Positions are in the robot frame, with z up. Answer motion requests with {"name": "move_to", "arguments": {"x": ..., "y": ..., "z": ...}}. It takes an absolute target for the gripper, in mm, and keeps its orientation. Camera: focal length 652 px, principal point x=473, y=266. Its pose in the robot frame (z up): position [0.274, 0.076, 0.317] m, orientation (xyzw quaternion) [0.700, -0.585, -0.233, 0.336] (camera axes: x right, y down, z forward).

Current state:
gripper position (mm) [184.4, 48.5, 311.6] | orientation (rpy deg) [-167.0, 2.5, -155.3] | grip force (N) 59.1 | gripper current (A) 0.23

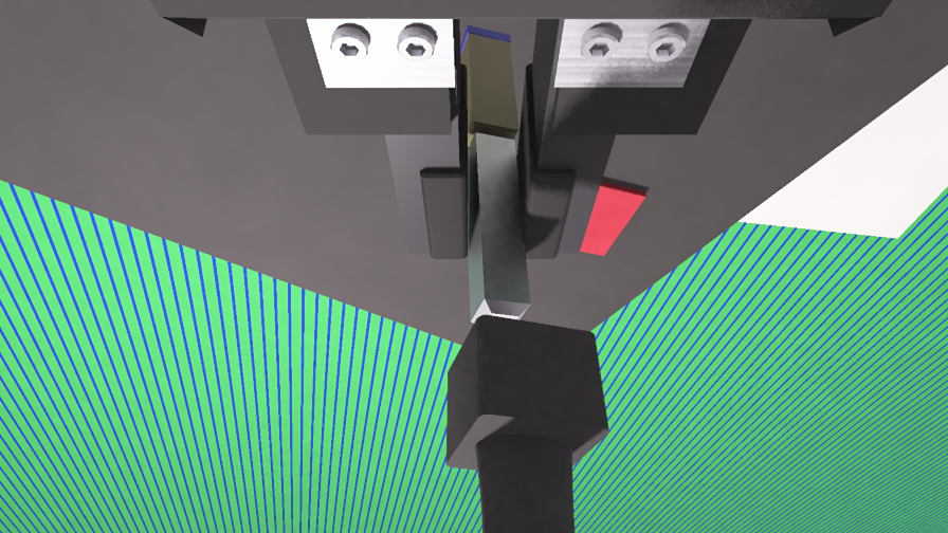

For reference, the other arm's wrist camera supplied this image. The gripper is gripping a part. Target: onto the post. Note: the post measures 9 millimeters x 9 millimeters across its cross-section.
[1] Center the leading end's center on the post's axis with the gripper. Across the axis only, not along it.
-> {"name": "move_to", "arguments": {"x": 174.6, "y": 48.3, "z": 310.1}}
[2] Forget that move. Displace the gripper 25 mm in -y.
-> {"name": "move_to", "arguments": {"x": 184.4, "y": 23.5, "z": 311.6}}
